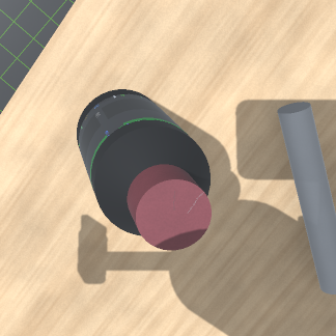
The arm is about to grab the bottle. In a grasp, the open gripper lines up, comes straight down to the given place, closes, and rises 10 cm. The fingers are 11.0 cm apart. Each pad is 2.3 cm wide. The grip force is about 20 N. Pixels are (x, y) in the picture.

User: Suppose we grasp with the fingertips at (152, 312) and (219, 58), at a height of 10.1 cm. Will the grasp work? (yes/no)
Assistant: yes
